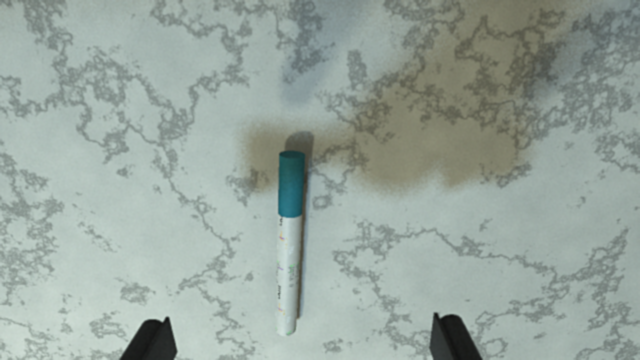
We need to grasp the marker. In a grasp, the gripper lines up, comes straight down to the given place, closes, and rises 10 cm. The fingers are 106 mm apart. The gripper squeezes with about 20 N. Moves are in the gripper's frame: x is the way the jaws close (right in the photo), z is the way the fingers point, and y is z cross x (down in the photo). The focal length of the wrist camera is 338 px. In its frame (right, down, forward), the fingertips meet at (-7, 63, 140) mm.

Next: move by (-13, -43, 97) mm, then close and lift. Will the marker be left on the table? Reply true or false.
false
